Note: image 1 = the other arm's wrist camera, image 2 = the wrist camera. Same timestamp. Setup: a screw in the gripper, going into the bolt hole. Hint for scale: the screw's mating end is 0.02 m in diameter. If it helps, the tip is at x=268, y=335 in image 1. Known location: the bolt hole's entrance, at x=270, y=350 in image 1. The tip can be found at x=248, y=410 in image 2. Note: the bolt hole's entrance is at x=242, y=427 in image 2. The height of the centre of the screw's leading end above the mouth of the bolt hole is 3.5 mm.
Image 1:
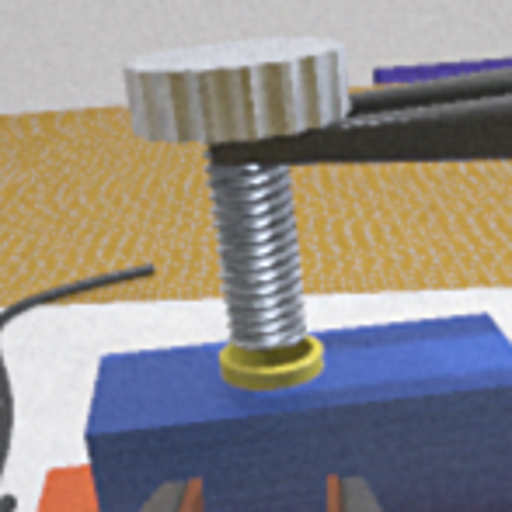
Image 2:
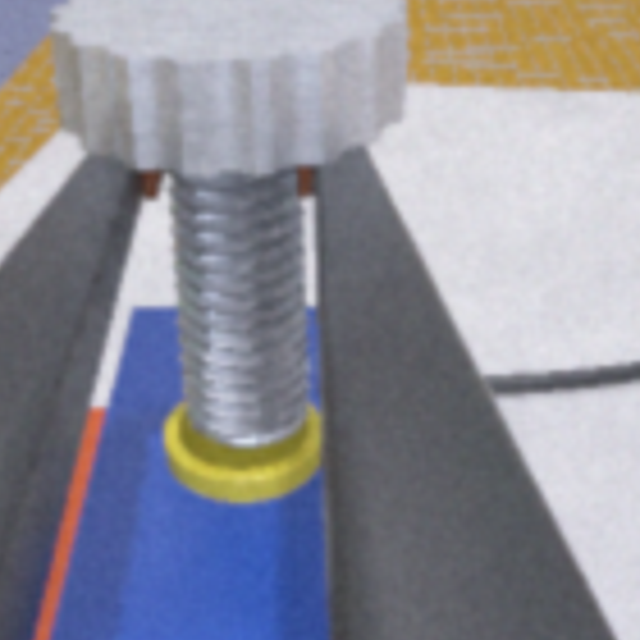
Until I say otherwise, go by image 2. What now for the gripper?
Move the screw 1.0 mm to the left. Then push it straight in.

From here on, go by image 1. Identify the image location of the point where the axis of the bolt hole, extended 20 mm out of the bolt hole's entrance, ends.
x=262, y=273

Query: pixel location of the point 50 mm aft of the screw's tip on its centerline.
x=243, y=130

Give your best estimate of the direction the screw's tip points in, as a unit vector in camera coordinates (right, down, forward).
[0.08, 0.90, 0.43]

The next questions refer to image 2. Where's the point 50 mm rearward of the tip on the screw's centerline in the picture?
x=233, y=120

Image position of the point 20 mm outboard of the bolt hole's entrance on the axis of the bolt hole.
x=236, y=326

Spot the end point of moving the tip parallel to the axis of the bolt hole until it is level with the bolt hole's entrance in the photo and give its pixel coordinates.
x=249, y=427

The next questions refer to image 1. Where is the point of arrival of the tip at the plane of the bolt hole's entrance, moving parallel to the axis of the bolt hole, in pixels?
x=269, y=348
